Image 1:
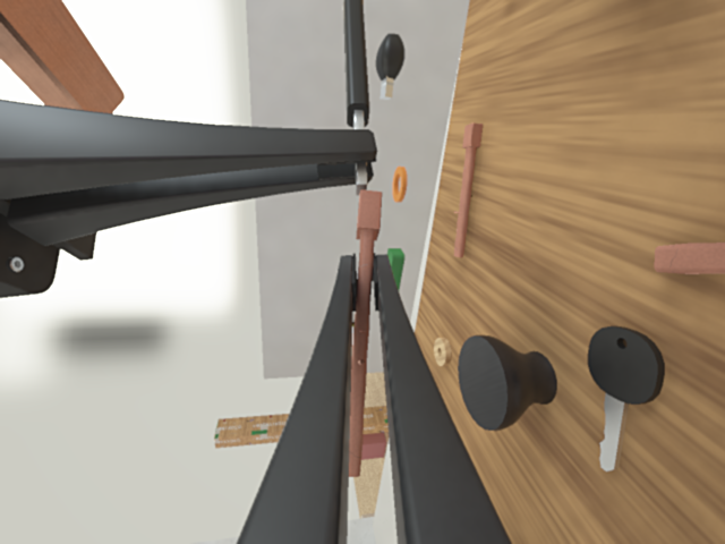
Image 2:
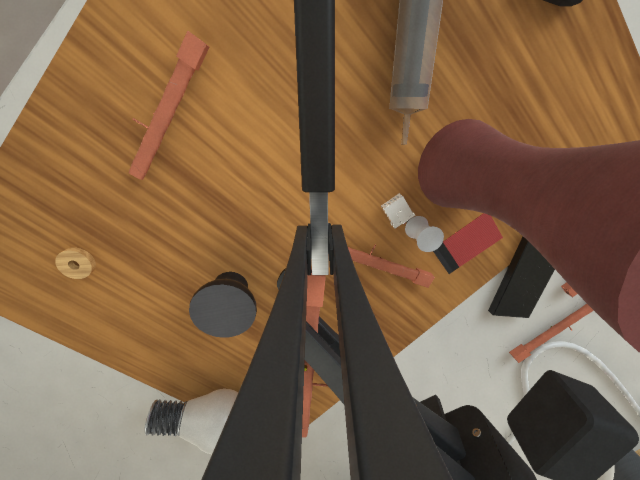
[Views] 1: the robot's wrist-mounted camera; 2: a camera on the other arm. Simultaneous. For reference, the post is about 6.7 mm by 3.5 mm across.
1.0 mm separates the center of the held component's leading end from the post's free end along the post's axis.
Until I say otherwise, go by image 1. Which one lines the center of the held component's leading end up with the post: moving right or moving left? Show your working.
Leading end at (370, 197), post at (361, 190)
Gap along the axis ≈ 1.0 mm
Pushed straight on, it lands at (369, 195)
Its miss has a component of 8.0 px right
Scale that way ≈ 2.84 px/mm
Offset = 8.0 / 2.84 = 2.8 mm
=> left
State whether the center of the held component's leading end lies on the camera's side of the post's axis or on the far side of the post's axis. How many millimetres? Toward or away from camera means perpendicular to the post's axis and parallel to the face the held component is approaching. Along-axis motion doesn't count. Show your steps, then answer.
Image 1: leading end at (370, 197), post at (361, 190)
Image 2: leading end at (312, 271), post at (320, 272)
Let g be the gap along the axis, d the offset away from image 1's camera, and s the offset to the right in image 1
s ≈ 2.8 mm
In image 1 it looks 2.9 mm out along the axis: 0.81 g + 0.58 d - 0.01 s = 2.9
In image 2 it looks -3.1 mm across the axis (right is positive): -0.99 d + 0.13 s = -3.1
Solving: g = 1.1 mm, d = 3.5 mm
=> far side, 3.5 mm
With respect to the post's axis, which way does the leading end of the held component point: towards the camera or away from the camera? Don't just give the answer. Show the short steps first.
Leading end at (370, 197)
50 mm back along its center line: (360, 340)
If it were straight, that would be at (378, 338)
The difference has a component of 2.8 px away from the camera
At about 0.62 px/mm, that's 2.8 / 0.62 = 4.5 mm
Its tail end leans asin(4.5 / 50) = 5° that way, so its leading end points towards the camera
=> towards
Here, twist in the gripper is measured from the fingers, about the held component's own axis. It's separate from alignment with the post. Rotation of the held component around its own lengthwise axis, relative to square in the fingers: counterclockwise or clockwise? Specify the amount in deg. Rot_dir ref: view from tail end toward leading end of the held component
clockwise, 5 degrees
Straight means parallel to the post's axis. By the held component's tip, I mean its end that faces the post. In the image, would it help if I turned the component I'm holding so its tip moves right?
No
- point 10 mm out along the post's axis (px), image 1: (362, 214)
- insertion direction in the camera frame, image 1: [-0.04, -0.93, 0.37]
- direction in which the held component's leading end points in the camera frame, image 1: [0.07, -0.96, 0.28]
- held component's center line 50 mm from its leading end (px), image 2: (304, 371)
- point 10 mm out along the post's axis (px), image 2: (320, 294)
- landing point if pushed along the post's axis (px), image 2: (312, 269)
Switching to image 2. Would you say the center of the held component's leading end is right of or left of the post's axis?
left
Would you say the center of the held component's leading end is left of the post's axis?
yes
